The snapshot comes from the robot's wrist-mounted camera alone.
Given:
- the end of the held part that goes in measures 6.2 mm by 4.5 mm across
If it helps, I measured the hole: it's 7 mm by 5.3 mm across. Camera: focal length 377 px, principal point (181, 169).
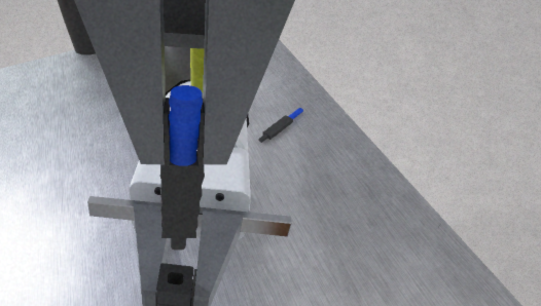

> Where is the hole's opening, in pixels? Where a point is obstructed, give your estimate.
(175, 278)

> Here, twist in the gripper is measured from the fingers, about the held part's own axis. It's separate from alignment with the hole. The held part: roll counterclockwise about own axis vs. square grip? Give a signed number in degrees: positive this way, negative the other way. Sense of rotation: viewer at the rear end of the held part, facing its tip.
+1

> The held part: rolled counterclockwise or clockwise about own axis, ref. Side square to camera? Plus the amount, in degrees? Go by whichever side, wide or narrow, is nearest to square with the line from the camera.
Counterclockwise, 3°

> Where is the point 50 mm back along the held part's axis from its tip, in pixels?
(182, 170)

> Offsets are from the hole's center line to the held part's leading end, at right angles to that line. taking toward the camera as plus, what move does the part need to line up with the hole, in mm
+9.3 mm

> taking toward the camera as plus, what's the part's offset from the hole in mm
-9.3 mm

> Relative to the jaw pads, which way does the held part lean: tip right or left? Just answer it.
Left

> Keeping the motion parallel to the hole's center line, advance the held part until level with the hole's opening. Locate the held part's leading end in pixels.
(178, 258)

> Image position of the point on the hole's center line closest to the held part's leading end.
(175, 265)

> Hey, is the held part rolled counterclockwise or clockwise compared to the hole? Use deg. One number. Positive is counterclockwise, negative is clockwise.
+8

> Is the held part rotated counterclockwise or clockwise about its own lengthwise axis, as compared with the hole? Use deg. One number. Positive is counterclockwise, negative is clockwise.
+8

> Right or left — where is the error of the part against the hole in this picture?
Right

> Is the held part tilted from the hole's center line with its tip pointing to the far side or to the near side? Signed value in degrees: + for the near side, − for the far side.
-4

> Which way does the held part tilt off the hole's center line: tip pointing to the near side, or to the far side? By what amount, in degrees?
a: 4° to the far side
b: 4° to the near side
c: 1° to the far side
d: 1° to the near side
a

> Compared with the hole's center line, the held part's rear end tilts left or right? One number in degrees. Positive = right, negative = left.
+1

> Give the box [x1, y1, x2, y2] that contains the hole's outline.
[166, 272, 183, 284]

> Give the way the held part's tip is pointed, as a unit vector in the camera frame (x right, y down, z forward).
[-0.03, 0.62, 0.79]

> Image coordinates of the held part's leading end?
(178, 245)
